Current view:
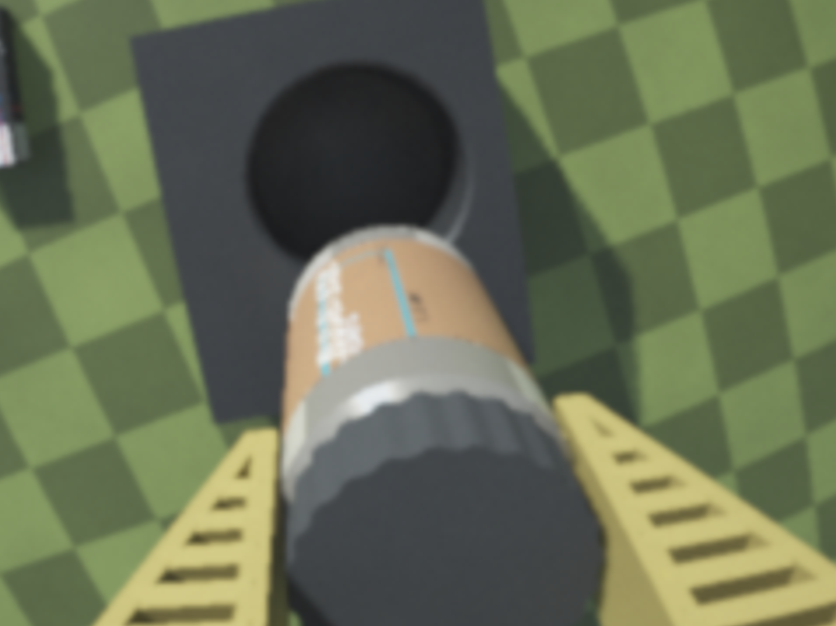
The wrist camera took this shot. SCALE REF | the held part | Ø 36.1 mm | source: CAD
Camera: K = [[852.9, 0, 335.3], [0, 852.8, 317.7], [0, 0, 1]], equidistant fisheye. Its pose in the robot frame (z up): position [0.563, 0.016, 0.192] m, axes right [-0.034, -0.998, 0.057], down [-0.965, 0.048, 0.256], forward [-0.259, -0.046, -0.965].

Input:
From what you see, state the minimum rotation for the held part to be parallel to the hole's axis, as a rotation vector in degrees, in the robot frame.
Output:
[2, 7, 0]

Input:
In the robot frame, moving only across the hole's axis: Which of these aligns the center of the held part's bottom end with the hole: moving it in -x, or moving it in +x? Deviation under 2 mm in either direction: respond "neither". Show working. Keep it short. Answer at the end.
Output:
Move right ≈ -5.2 mm, along [-0.03, -1.00, 0.00]
Move down in the image ≈ -26.1 mm, along [-1.00, 0.03, 0.00]
x: -5.2 × -0.03 + -26.1 × -1.0 = 26.3 mm
So: +x

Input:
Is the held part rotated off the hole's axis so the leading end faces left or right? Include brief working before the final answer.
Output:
Leading end at (388, 318)
50 mm back along its center line: (420, 457)
If it were straight, that would be at (432, 417)
The difference has a component of 10.8 px left
At about 7.55 px/mm, that's 10.8 / 7.55 = 1.4 mm
Its back end leans asin(1.4 / 50) = 2° that way, so its leading end points right
So: Right

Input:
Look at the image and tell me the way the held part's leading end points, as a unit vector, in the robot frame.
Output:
[0.12, -0.03, -0.99]

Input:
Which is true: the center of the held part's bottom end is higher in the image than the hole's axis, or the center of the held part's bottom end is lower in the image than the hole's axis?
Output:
Lower

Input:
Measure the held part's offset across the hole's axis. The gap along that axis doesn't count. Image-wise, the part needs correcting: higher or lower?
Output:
Higher

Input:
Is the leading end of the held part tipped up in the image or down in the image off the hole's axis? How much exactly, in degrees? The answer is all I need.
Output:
Up, 7 degrees

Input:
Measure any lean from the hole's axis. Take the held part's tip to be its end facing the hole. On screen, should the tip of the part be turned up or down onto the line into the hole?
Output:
down

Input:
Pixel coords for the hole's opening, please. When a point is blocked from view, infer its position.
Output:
(360, 176)

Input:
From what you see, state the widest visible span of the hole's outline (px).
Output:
219 px

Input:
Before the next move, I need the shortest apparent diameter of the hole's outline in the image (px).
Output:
215 px

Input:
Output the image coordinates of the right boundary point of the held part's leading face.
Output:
(473, 317)

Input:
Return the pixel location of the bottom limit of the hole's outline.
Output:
(359, 283)

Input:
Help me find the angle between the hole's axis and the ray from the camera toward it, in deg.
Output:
7 degrees

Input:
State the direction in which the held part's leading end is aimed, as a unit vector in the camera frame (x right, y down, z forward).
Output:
[-0.03, -0.37, 0.93]

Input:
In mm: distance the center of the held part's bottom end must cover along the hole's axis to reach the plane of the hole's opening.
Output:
Hard to tell from nearly end-on: about 0 to 15 mm. A look from the side would help.

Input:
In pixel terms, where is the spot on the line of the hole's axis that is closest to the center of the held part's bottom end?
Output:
(361, 177)

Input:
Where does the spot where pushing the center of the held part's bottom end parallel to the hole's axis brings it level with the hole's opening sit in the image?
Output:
(387, 315)
